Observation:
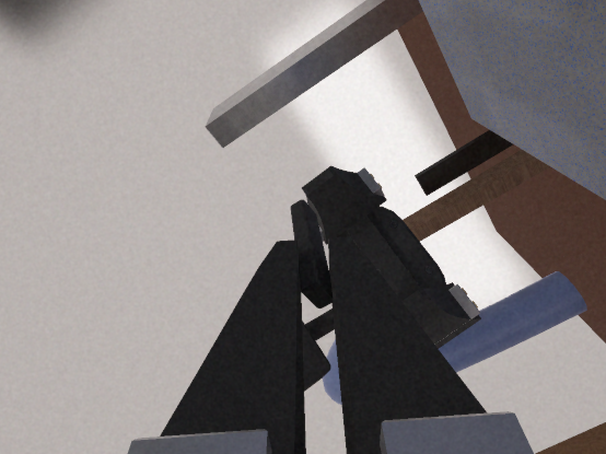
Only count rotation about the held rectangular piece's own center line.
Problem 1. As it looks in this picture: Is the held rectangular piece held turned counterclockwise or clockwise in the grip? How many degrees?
29° counterclockwise
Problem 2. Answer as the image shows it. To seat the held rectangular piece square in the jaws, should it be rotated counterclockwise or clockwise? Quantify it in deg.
29° clockwise
